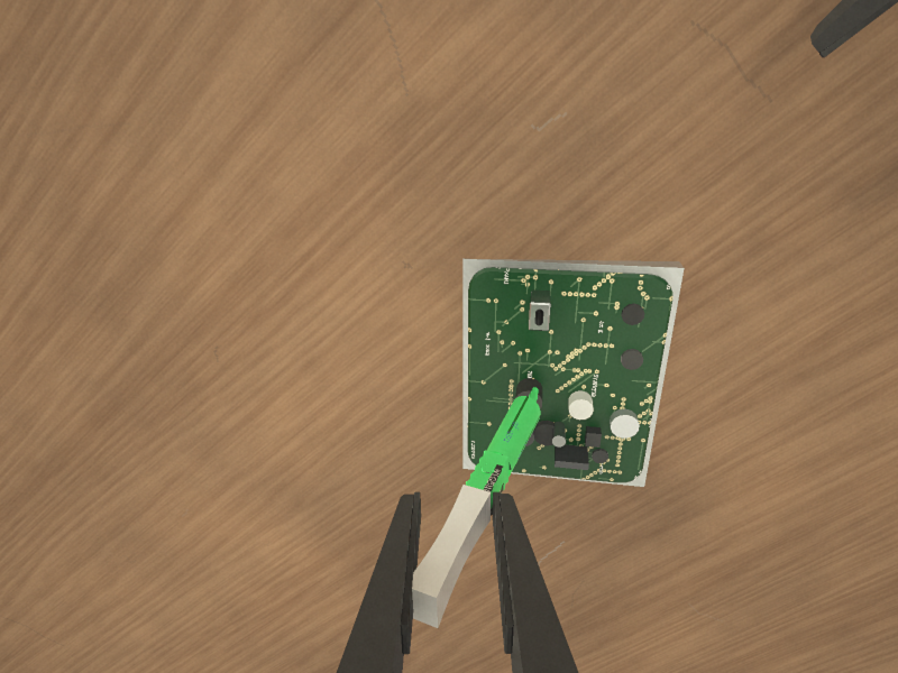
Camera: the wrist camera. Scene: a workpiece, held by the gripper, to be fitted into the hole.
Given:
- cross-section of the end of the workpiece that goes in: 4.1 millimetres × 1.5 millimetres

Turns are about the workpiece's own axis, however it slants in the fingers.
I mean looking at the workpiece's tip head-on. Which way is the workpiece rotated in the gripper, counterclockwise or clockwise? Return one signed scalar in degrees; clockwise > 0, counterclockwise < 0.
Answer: 1

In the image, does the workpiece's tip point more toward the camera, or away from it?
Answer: Away
